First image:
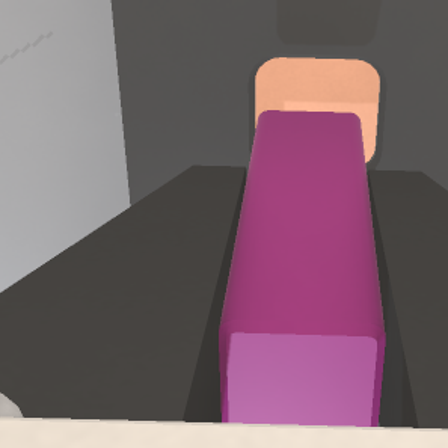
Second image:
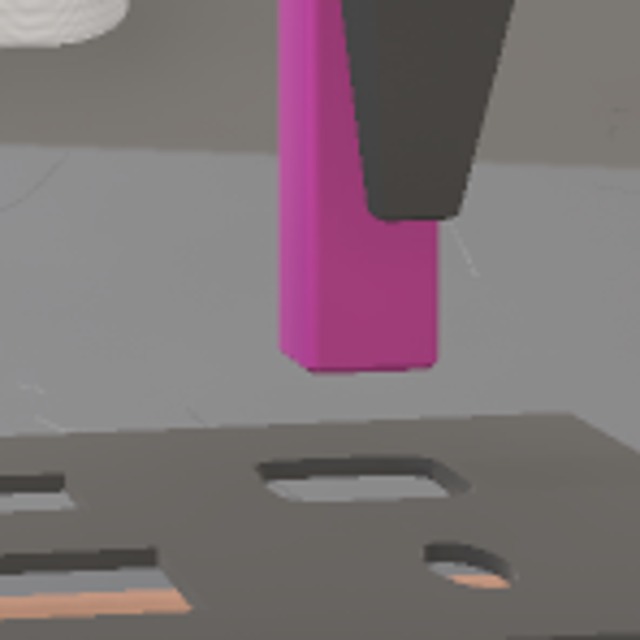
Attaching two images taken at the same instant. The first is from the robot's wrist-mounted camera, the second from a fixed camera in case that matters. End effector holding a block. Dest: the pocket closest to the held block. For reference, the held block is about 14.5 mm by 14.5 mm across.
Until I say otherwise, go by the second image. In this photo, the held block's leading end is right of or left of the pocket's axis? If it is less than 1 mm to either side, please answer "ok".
ok
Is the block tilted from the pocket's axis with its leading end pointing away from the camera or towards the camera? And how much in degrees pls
0 degrees
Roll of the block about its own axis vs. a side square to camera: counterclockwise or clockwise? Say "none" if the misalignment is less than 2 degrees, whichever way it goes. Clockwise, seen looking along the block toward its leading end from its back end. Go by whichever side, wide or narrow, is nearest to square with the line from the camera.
Counterclockwise
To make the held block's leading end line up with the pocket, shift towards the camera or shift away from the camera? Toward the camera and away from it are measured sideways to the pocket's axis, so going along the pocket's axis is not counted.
Towards
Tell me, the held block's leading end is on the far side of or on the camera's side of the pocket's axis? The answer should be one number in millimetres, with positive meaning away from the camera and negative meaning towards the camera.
1
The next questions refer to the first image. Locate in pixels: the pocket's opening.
x=316, y=119
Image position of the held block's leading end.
x=308, y=155
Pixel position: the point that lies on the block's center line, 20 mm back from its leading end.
x=305, y=229
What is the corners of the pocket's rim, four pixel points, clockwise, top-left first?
x=254, y=58, x=382, y=62, x=374, y=175, x=255, y=172
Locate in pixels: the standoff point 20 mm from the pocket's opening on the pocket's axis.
x=316, y=179
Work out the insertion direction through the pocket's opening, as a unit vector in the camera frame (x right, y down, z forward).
[0.01, -0.45, 0.90]
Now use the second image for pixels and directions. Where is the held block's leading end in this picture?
x=357, y=362
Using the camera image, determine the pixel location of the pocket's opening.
x=360, y=477
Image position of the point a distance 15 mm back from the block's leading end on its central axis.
x=357, y=226
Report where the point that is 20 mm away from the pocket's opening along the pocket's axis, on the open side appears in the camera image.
x=361, y=297
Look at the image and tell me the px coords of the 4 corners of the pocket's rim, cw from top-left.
x=251, y=463, x=423, y=455, x=475, y=493, x=292, y=501
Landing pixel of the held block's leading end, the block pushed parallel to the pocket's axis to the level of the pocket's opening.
x=356, y=475
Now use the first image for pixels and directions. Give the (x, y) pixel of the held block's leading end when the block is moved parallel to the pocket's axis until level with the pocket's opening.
x=309, y=119
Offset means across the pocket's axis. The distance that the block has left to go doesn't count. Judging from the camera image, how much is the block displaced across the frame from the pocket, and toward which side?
1 mm toward the left
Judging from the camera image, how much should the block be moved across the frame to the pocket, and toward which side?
1 mm toward the right
